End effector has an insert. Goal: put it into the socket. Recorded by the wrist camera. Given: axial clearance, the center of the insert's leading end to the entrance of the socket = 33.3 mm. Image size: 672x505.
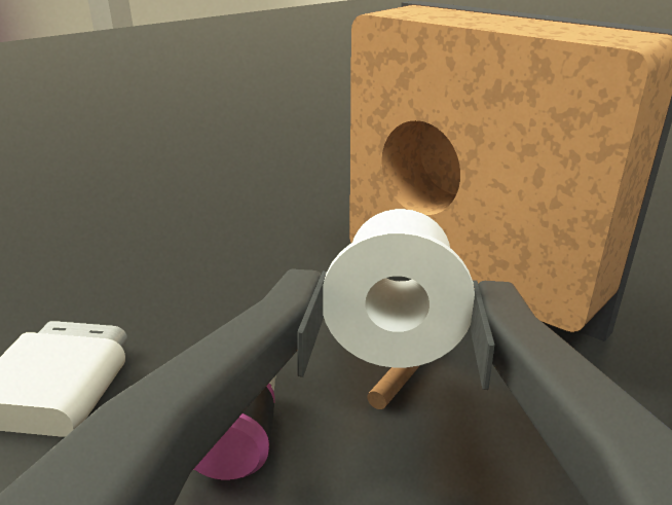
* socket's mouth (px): (419, 169)
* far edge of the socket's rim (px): (388, 187)
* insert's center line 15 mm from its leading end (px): (398, 280)
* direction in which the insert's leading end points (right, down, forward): [0.10, -0.54, 0.84]
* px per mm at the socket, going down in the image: 3.1
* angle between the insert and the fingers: 9°
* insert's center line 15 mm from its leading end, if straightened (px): (368, 276)
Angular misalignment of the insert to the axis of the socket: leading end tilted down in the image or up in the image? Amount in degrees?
19° up
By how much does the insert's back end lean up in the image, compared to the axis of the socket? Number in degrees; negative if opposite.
-19
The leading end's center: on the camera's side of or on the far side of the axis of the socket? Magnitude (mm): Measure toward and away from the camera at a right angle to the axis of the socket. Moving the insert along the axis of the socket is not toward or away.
5.8 mm to the camera's side
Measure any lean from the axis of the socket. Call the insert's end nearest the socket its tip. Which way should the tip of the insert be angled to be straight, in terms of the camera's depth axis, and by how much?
Toward the camera, 29°
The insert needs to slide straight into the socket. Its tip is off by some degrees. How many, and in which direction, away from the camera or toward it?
29 degrees, away from the camera.
